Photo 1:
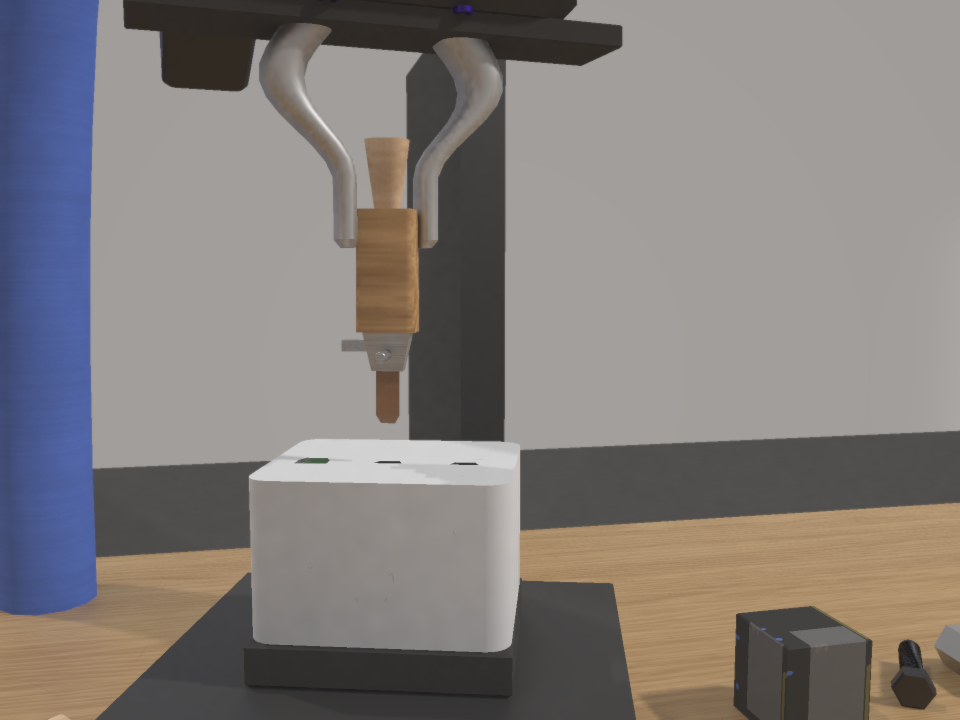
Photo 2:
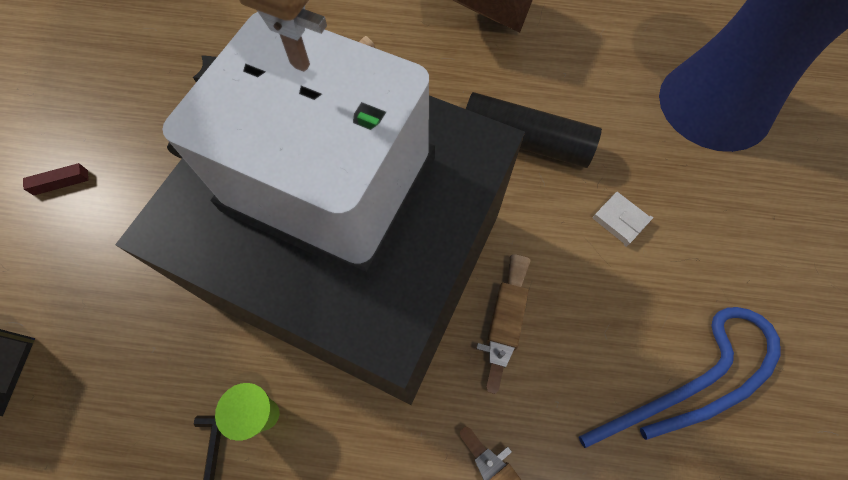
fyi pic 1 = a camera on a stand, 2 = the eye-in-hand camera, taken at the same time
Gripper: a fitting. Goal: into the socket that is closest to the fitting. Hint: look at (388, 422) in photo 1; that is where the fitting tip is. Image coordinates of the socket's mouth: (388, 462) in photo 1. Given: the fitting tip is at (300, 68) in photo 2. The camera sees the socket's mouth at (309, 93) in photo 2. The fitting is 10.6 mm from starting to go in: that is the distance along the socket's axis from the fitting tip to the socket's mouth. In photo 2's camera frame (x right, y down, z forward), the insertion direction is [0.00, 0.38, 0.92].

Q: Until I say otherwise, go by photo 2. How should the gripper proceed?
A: It's lined up and straight, so guide it straight in.
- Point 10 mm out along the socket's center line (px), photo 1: (388, 425)
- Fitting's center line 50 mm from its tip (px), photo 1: (387, 232)
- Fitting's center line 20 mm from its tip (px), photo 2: (281, 11)
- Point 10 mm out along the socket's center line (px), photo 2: (301, 70)
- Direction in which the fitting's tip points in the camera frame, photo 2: [0.01, 0.39, 0.92]
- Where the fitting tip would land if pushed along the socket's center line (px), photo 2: (308, 93)
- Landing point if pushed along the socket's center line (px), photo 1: (388, 462)
